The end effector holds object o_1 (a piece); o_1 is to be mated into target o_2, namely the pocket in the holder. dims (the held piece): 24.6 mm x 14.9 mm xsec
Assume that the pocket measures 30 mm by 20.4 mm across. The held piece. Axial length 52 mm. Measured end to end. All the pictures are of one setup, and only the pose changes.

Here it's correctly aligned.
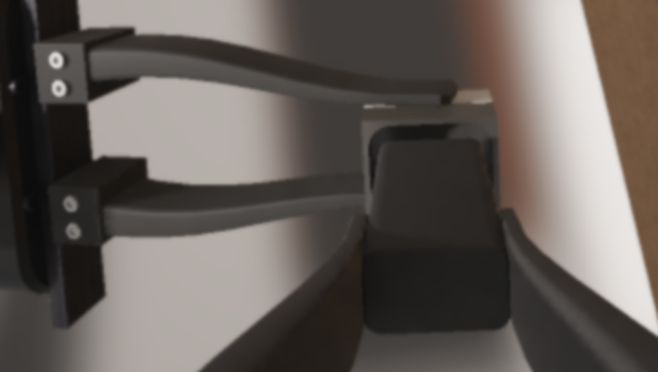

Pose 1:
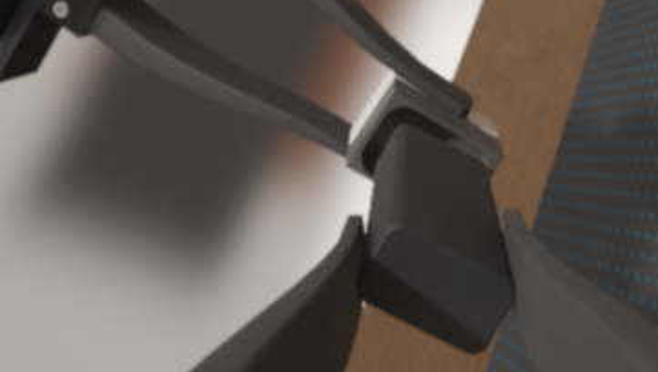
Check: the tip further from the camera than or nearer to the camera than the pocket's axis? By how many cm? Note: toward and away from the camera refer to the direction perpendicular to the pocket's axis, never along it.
0.20 cm nearer
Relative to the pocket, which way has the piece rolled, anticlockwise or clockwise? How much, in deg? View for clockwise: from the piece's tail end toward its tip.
5° anticlockwise
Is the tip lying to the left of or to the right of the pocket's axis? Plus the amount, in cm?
0.14 cm right
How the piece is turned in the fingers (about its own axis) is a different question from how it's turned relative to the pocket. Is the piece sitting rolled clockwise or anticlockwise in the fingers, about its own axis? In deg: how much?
30° clockwise
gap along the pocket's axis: 0.83 cm

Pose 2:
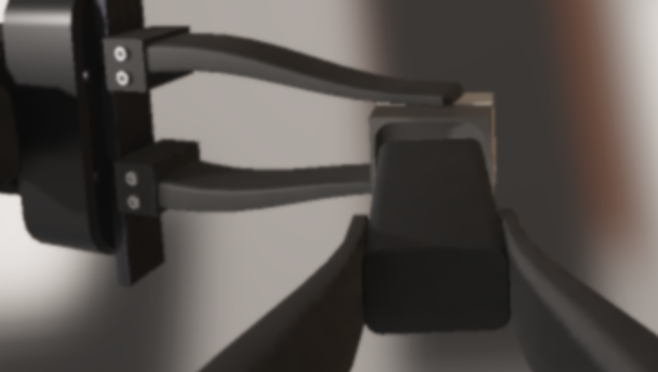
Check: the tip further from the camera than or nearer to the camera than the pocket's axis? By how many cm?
0.61 cm nearer
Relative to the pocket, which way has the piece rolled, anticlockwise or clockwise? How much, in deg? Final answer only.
0°
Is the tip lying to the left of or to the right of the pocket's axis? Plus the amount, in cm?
0.10 cm right
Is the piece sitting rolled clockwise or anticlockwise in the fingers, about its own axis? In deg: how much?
0°
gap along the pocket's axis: 2.03 cm

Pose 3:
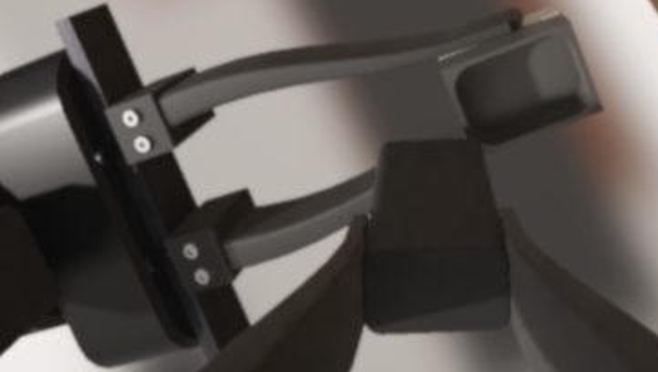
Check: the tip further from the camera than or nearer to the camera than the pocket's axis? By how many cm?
1.36 cm further
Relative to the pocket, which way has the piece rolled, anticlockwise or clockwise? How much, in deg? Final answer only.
19° clockwise
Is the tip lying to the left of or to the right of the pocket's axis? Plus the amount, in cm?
2.52 cm left
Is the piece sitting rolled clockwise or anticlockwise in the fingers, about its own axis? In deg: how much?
0°
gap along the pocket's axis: 0.05 cm

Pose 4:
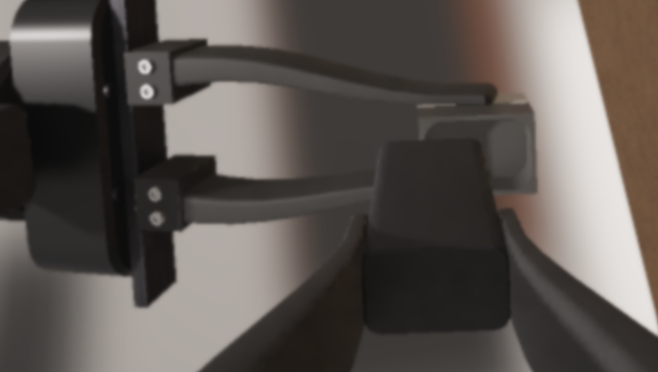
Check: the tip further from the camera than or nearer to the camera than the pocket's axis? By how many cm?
0.90 cm nearer
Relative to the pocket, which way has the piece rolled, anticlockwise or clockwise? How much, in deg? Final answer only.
0°
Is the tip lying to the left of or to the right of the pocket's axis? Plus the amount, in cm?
1.24 cm left
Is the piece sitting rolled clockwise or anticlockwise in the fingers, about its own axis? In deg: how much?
0°
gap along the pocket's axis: 3.02 cm

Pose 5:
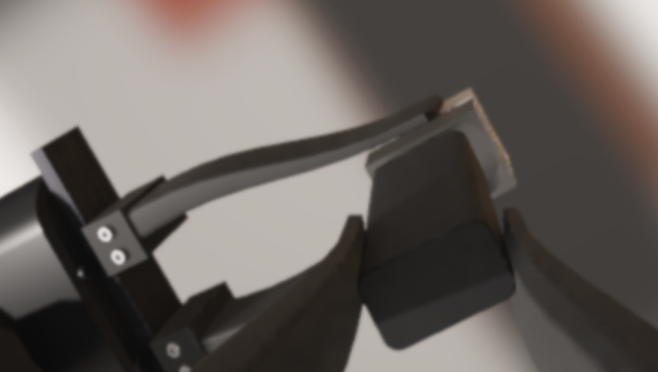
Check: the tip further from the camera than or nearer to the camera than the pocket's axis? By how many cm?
0.59 cm nearer
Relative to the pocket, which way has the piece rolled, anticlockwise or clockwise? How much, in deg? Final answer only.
2° clockwise
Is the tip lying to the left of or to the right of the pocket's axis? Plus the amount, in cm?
0.29 cm left
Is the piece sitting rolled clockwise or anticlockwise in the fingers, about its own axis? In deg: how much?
24° anticlockwise
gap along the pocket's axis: 1.55 cm

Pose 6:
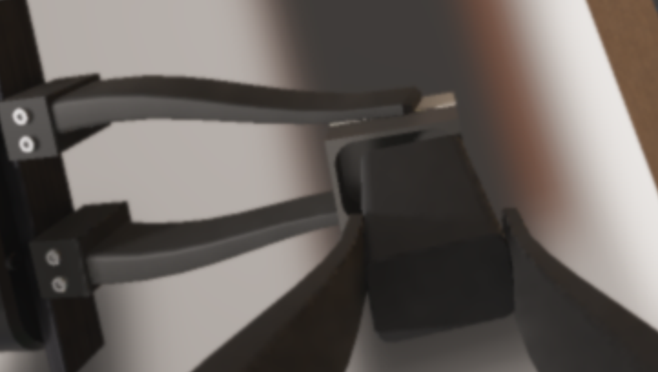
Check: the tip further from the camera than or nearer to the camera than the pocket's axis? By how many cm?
0.19 cm nearer
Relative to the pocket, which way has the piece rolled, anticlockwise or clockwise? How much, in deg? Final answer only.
1° anticlockwise
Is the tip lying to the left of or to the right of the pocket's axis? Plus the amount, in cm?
0.37 cm right
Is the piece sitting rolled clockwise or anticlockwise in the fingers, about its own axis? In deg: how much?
8° anticlockwise
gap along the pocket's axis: 0.27 cm

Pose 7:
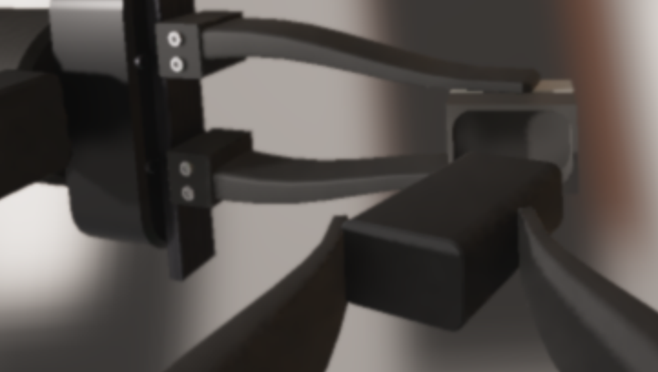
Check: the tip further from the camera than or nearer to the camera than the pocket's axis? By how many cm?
0.36 cm further
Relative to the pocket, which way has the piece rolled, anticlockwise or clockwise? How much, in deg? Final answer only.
0°
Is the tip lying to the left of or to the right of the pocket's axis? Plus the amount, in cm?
0.03 cm right
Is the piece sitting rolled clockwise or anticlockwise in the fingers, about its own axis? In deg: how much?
2° clockwise
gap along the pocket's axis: 1.51 cm
